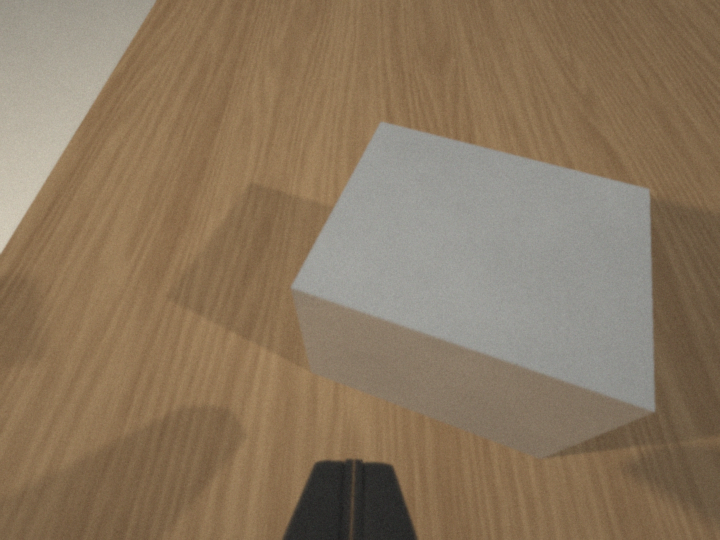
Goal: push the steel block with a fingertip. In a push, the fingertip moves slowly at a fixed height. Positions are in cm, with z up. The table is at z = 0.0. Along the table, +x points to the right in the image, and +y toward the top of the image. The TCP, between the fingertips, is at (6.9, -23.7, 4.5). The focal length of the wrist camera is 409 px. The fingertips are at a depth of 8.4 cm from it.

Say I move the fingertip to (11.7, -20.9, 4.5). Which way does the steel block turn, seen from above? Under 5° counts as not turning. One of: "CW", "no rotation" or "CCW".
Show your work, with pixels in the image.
The push goes from (353, 475) to (546, 347).
In the image, it goes mostly right.
The center of mass is at (461, 291). Projected to the push's height, it's at (474, 262).
The push's line passes below the center of mass.
Pushing right, below the center of mass, turns it counterclockwise.
Answer: CCW

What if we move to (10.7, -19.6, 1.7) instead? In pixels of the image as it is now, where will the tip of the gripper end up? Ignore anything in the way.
(471, 343)

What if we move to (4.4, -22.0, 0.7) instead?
(270, 431)
